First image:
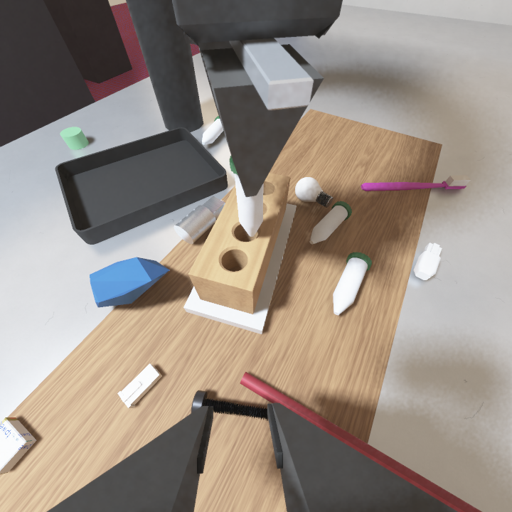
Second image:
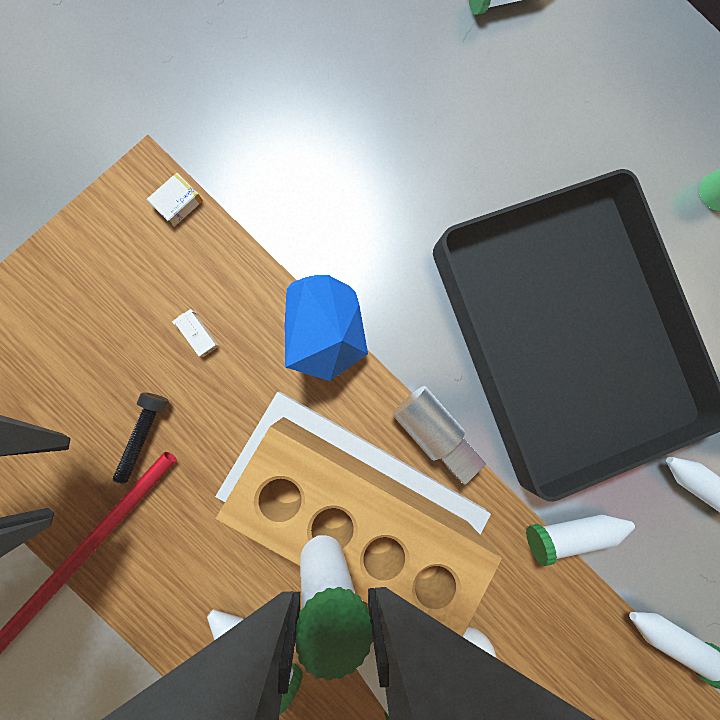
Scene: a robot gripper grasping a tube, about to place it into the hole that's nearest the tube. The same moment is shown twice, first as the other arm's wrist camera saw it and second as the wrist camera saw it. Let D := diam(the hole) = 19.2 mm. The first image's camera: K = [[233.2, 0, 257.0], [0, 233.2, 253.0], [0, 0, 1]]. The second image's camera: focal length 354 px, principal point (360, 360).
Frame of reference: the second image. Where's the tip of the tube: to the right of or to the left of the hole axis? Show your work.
Leading end at (319, 540), hole at (332, 531)
Gap along the axis ≈ 1.1 mm
Pushed straight in, it lands at (319, 539)
Its miss has a component of 12.8 px to the left
Scale that way ≈ 2.24 px/mm
Offset = 12.8 / 2.24 = 5.7 mm
Final answer: left

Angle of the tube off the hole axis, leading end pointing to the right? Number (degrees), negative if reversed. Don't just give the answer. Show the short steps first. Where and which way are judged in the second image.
Leading end at (319, 540)
50 mm back along its center line: (331, 613)
If it were straight, that would be at (311, 614)
The difference has a component of 19.5 px to the right
At about 3.3 px/mm, that's 19.5 / 3.3 = 5.9 mm
Its rear end leans asin(5.9 / 50) = 7° that way, so its leading end points to the left
Final answer: -7

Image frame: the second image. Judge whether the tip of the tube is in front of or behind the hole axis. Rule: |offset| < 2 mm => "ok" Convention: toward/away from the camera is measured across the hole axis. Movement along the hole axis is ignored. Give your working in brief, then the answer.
The second image: leading end at (319, 540), hole at (332, 531)
The first image: leading end at (251, 234), hole at (246, 230)
Let g be the gap along the axis, d the offset away from the second image's camera, and s the offset to the right in the second image
s ≈ -5.7 mm
In the second image it looks 3.5 mm out along the axis: 0.38 g + 0.92 d + 0.04 s = 3.5
In the first image it looks -3.3 mm out along the axis: 0.64 g + 0.09 d + 0.76 s = -3.3
Solving: g = 1.1 mm, d = 3.6 mm
Final answer: behind
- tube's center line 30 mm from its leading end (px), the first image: (250, 202)
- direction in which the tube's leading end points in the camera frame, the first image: [0.02, 0.66, 0.75]
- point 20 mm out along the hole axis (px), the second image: (332, 552)
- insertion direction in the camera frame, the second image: [-0.07, 0.06, 1.00]
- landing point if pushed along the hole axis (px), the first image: (251, 235)
